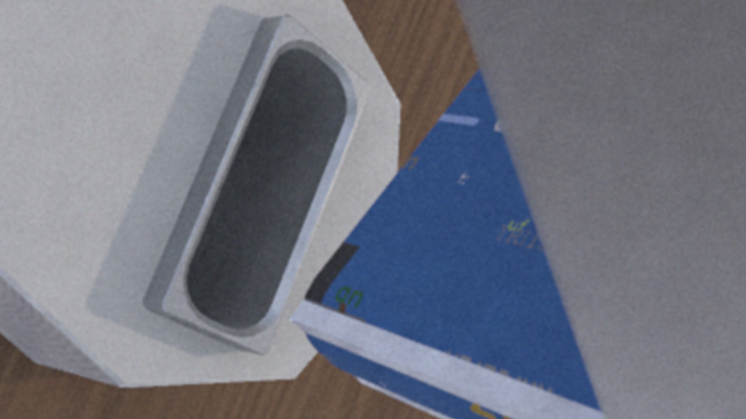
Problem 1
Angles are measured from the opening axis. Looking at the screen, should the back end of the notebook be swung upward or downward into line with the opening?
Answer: upward

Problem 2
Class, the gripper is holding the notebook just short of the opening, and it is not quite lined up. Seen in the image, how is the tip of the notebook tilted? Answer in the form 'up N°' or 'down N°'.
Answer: up 7°

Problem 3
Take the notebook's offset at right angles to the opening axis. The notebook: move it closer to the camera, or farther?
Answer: Farther

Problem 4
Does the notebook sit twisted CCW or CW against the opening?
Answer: It sits twisted 13° CW.

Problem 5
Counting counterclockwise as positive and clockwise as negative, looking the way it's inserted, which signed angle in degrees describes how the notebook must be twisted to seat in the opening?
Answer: 13°

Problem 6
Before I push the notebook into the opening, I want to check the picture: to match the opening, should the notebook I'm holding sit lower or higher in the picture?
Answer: higher

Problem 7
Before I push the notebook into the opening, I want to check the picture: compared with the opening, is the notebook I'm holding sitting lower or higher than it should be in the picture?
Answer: lower

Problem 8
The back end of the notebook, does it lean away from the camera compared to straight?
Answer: No

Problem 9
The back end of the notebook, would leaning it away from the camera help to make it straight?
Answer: Yes

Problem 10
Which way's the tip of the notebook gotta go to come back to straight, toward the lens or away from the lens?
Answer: Toward
